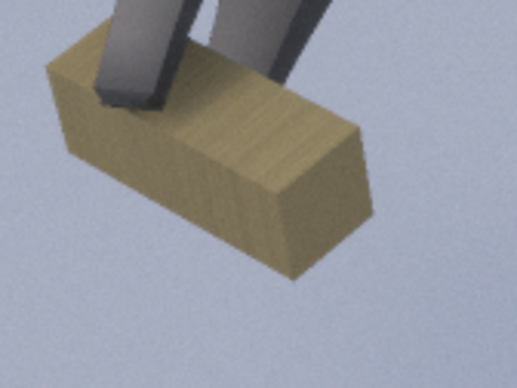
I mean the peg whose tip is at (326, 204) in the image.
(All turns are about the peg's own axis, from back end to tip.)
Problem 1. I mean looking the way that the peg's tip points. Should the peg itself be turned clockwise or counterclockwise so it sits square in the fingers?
clockwise
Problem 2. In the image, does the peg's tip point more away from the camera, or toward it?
toward
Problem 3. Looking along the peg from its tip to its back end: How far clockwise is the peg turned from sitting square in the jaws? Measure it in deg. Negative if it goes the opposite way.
21
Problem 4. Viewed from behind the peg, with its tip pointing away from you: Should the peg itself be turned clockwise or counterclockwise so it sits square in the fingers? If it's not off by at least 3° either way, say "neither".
clockwise
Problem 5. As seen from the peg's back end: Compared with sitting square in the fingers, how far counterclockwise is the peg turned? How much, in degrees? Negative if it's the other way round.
21
